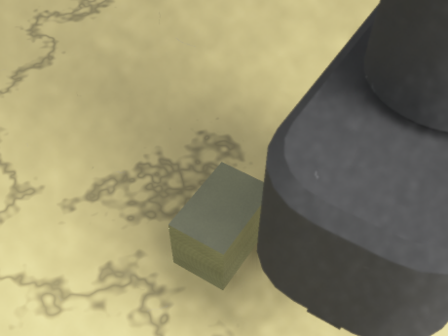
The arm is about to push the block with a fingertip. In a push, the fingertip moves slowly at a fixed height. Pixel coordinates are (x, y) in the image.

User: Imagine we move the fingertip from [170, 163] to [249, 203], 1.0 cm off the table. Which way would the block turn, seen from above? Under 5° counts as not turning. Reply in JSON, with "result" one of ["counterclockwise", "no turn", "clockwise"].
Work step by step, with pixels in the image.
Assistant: In the image, it goes mostly right.
The center of mass is at [222, 225]. Projected to the push's height, it's at [222, 231].
The push's line passes above the center of mass.
Pushing right, above the center of mass, turns it clockwise.
Answer: {"result": "clockwise"}
